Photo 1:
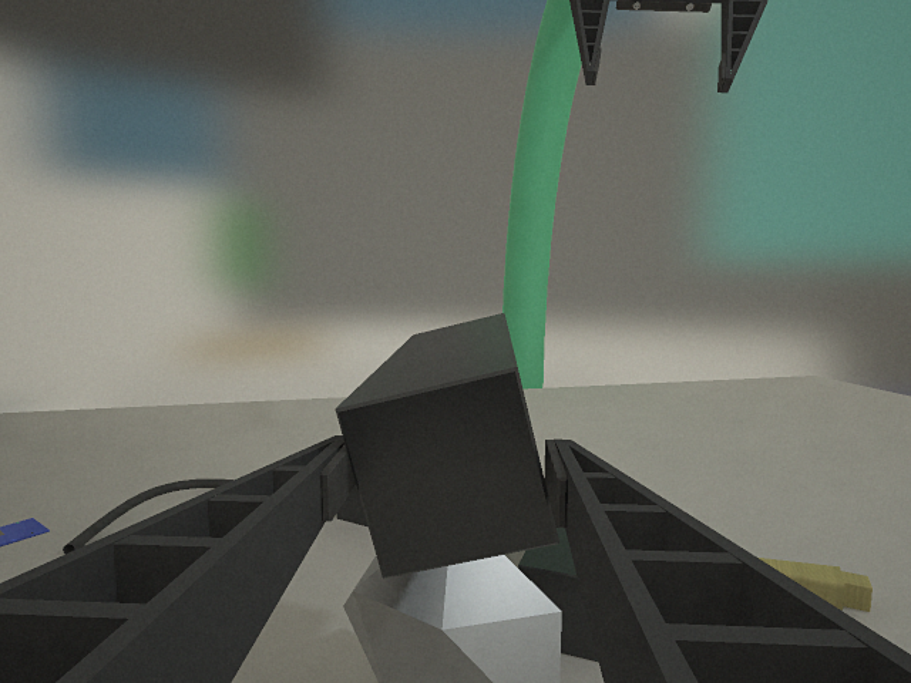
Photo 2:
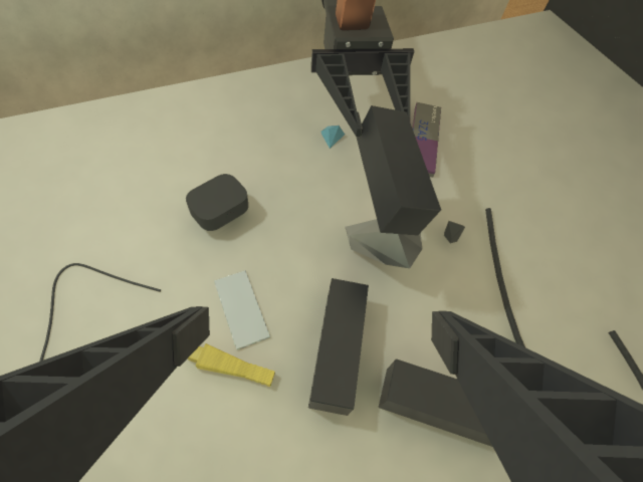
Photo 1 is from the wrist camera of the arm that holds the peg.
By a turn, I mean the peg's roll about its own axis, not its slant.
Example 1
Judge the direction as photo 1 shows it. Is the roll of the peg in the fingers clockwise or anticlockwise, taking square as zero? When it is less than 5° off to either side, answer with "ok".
Anticlockwise
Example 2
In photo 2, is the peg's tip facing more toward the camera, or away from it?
Toward
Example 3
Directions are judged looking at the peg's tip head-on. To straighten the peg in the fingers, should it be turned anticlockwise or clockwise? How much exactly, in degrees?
Anticlockwise, 14°
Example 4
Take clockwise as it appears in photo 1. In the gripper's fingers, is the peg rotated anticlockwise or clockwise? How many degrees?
Anticlockwise, 14°
